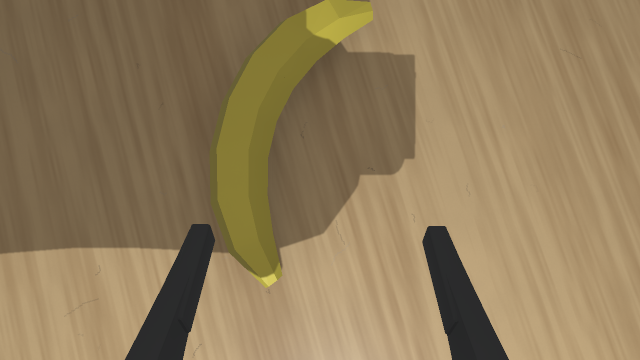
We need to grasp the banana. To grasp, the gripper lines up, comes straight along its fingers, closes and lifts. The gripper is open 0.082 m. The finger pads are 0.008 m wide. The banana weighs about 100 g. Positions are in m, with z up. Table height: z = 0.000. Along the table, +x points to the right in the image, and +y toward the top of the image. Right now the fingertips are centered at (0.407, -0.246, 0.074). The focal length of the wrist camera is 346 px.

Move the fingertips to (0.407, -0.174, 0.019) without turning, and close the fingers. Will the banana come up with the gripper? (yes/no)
no
